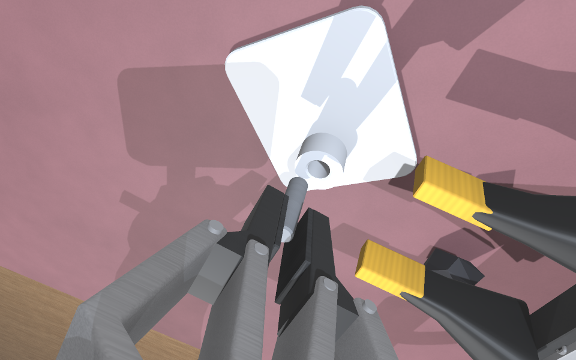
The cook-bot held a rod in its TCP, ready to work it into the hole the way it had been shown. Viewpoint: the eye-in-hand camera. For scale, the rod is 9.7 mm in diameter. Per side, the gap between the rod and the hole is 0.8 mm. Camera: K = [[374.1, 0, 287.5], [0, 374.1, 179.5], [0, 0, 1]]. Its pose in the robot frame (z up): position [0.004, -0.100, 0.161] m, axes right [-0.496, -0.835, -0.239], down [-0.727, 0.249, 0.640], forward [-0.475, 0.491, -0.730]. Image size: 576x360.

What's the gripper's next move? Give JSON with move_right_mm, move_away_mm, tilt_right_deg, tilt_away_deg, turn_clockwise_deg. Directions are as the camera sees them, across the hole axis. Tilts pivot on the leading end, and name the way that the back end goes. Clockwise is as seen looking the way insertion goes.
{"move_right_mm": 7.3, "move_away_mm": -7.8, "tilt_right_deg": 0, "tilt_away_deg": 7, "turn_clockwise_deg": 0}
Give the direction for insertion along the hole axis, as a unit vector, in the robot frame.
[0.00, 0.00, -1.00]
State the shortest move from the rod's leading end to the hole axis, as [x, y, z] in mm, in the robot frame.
[0.9, -10.6, 0.0]
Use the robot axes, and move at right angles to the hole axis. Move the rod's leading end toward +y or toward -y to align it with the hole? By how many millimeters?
10.6 mm -y
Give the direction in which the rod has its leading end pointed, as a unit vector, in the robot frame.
[-0.08, 0.09, -0.99]
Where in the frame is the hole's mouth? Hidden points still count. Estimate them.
(318, 170)
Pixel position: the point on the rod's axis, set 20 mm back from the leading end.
(290, 208)
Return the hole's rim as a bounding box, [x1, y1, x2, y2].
[307, 161, 329, 179]
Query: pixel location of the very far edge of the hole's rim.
(315, 179)
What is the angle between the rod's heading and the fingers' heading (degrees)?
13
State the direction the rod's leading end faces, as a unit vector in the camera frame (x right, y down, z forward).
[0.21, -0.55, 0.81]
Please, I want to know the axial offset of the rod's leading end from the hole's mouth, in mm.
5.0
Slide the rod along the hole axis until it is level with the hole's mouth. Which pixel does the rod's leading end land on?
(300, 177)
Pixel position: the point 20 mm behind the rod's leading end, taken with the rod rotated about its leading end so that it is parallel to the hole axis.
(289, 212)
